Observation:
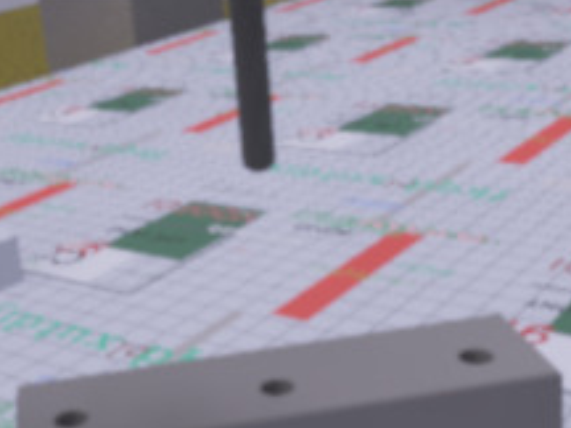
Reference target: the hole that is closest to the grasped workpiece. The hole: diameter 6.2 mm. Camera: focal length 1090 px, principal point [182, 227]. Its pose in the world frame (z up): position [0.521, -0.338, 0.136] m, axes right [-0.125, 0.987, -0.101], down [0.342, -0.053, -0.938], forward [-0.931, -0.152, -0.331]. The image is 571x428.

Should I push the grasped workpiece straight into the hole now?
Yes. It's lined up and straight, so guide it straight in.

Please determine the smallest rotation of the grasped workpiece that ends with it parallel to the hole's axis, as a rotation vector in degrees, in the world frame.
[0, 0, 0]

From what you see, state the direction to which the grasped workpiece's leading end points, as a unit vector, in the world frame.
[0.00, 0.00, -1.00]

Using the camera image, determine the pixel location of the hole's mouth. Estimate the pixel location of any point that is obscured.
[277, 386]

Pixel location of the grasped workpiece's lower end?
[259, 169]

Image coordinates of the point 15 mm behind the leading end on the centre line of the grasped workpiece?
[252, 81]

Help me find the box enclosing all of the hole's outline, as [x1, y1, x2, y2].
[259, 378, 294, 395]

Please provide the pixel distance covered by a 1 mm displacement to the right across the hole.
5.6

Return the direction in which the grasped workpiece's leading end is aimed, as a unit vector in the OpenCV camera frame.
[0.10, 0.94, 0.33]

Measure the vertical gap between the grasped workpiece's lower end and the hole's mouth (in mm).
40.9

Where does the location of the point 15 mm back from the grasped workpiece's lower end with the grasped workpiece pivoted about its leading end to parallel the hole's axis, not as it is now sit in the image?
[252, 81]

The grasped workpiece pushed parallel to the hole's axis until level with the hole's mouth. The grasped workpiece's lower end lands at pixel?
[277, 386]
